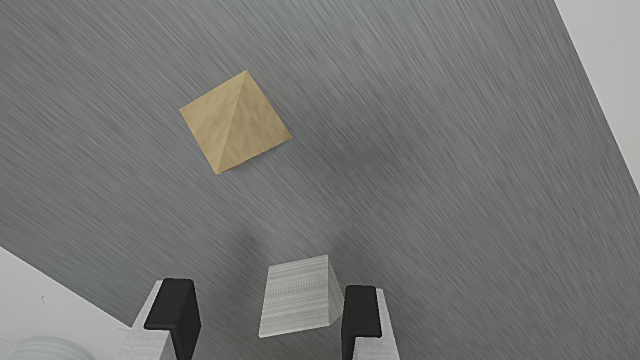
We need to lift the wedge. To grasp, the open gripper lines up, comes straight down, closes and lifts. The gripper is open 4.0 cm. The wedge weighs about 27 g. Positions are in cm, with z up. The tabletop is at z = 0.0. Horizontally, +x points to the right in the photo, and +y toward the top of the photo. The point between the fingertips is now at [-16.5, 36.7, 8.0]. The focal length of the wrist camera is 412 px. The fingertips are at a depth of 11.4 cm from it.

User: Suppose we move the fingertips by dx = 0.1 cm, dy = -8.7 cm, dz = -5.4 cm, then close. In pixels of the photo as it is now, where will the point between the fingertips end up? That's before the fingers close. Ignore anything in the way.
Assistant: [295, 334]

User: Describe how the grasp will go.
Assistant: It slips out as the fingers close.
